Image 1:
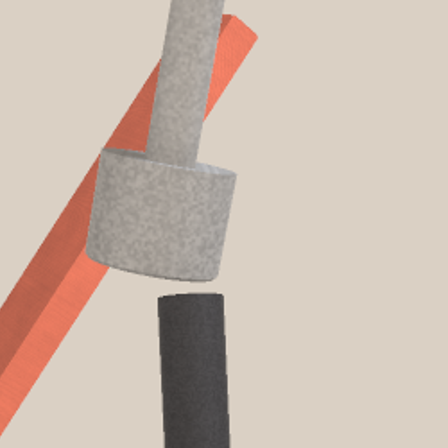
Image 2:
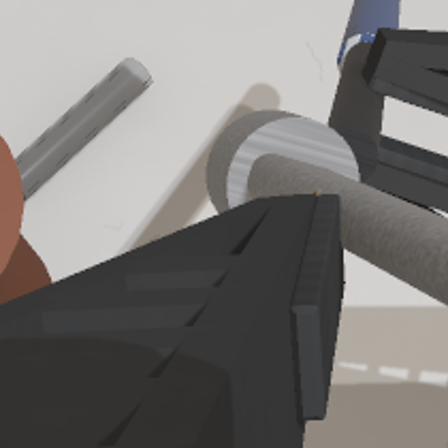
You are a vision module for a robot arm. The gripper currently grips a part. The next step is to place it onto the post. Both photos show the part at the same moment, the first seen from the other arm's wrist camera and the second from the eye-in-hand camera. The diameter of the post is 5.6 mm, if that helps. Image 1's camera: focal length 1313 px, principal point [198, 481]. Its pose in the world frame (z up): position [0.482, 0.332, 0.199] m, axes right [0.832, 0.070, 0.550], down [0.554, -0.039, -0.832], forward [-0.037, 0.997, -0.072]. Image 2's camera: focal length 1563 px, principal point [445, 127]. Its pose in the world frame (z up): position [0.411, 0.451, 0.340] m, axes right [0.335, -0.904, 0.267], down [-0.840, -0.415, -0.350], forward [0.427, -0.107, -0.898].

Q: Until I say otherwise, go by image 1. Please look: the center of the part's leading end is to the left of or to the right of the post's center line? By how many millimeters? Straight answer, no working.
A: Left, 3.2 mm
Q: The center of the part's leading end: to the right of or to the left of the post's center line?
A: Left
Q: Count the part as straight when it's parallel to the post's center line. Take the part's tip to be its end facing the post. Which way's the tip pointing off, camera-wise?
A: Away from the camera.
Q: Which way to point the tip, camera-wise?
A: Toward the camera.
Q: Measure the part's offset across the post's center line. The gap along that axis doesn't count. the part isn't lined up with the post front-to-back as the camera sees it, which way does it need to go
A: forward, toward the camera
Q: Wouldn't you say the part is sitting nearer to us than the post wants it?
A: No
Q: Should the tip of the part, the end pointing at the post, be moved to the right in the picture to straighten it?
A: Yes
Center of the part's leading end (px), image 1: [151, 266]
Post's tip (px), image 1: [190, 296]
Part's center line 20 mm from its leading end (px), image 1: [192, 32]
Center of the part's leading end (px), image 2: [269, 173]
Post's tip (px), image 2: [349, 156]
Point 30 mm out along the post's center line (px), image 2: [332, 247]
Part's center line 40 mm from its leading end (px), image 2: [407, 239]
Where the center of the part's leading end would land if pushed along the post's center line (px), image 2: [272, 164]
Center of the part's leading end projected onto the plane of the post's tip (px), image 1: [153, 306]
